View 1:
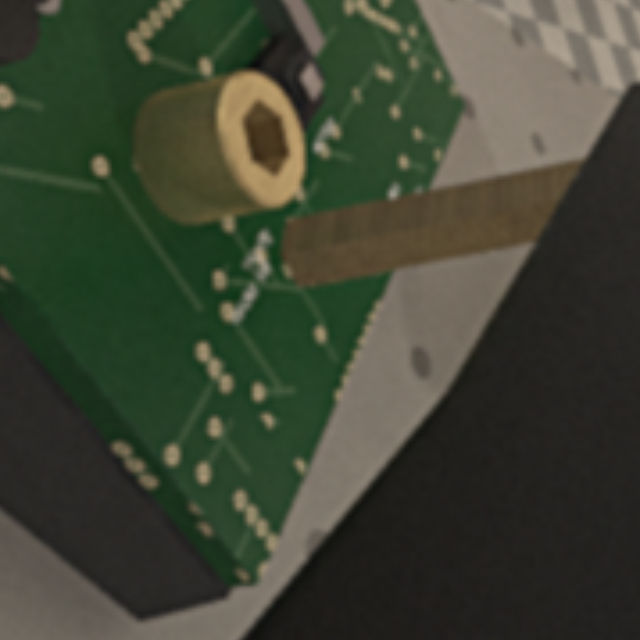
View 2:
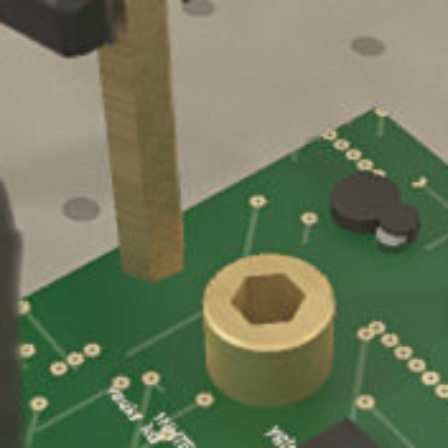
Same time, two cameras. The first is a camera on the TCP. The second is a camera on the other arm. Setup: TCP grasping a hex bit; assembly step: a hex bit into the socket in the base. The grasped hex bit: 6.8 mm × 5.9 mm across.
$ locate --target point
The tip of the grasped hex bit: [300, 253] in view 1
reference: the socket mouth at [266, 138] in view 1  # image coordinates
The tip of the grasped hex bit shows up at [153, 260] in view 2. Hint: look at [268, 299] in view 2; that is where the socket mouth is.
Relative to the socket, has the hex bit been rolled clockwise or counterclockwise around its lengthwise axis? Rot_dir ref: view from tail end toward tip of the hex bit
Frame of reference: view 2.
counterclockwise
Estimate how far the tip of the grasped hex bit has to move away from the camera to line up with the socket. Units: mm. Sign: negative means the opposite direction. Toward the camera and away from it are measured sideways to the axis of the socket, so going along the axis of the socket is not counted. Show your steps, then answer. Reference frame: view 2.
View 2: tip at [153, 260], socket at [268, 299]
View 1: tip at [300, 253], socket at [266, 138]
Let g be the gap along the axis, d the offset away from view 2's camera, and s the offset to the right in view 2
s ≈ -10.9 mm
In view 2 it looks 4.1 mm out along the axis: 0.66 g + 0.75 d + 0.04 s = 4.1
In view 1 it looks 0.2 mm out along the axis: 0.84 g - 0.53 d + 0.06 s = 0.2
Solving: g = 3.1 mm, d = 3.3 mm
So: -3.3
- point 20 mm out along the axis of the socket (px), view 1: [466, 91]
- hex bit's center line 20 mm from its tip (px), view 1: [510, 211]
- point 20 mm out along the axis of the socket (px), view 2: [265, 151]
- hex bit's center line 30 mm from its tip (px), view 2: [131, 22]
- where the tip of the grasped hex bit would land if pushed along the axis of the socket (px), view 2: [155, 280]
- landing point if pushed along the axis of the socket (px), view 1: [269, 259]
